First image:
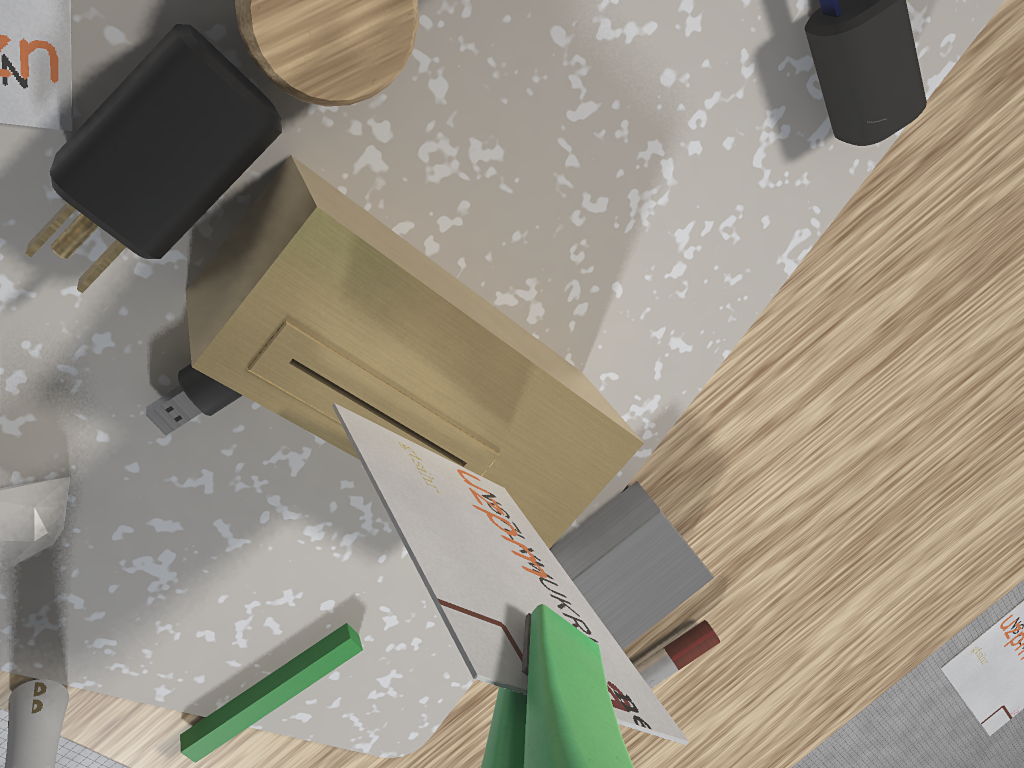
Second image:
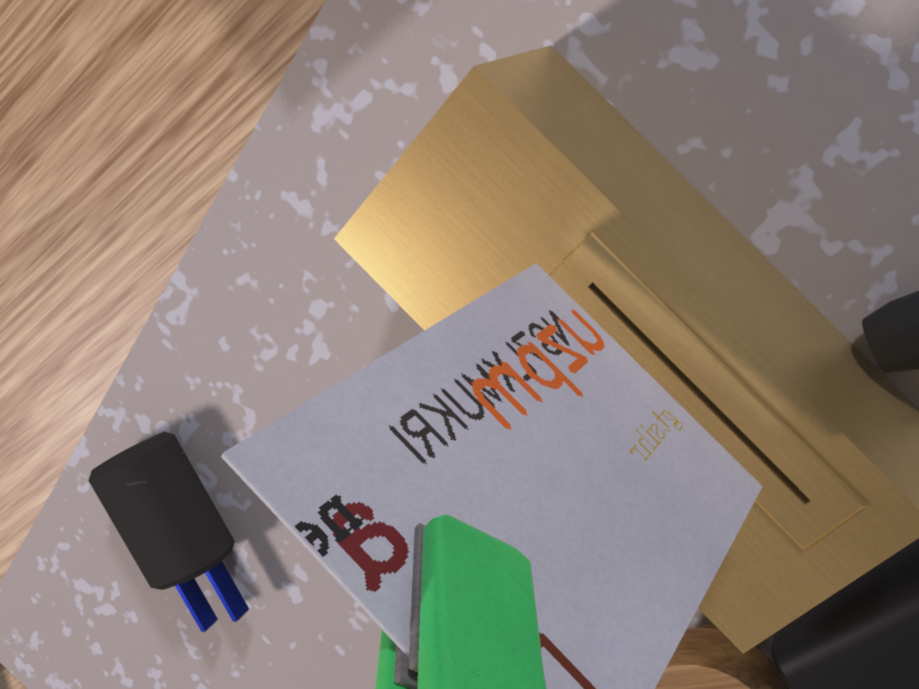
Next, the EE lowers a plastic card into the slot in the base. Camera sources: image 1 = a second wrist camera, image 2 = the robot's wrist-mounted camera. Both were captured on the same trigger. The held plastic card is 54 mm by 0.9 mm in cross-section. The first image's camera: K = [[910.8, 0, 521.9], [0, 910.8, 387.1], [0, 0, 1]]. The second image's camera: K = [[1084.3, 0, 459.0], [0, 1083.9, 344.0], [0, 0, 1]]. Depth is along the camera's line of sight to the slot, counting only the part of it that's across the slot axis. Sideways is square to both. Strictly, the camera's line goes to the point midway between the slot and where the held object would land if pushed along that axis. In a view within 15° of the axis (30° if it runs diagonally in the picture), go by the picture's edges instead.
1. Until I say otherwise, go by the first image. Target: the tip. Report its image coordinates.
(424, 449)
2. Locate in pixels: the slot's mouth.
(383, 416)
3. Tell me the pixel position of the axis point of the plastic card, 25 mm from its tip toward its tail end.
(461, 507)
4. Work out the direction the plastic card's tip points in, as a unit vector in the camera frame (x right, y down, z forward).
[-0.41, -0.45, 0.79]
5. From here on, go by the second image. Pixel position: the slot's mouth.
(698, 393)
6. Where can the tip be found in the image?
(646, 373)
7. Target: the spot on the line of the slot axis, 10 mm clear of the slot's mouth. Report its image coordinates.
(687, 414)
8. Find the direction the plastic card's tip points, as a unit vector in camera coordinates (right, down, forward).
[0.45, -0.30, 0.84]
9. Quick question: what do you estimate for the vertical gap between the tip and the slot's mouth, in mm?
8.5
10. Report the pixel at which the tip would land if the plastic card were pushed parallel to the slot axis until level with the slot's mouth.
(657, 357)
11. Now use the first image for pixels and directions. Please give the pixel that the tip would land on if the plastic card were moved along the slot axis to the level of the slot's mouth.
(415, 431)
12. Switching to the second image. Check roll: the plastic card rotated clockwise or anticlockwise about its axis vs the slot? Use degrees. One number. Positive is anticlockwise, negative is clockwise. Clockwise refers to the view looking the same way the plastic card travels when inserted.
2
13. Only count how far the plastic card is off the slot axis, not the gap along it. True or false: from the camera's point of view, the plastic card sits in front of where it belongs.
True
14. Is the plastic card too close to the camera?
Yes.
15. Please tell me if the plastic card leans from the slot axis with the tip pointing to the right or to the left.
Right
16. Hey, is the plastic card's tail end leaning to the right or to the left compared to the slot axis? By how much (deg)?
4 deg left
